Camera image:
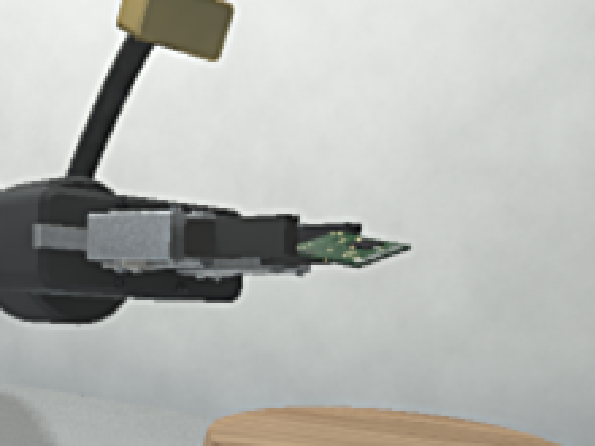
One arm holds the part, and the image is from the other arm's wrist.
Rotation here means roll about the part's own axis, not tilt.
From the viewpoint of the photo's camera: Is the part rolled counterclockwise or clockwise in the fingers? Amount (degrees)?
counterclockwise, 19°
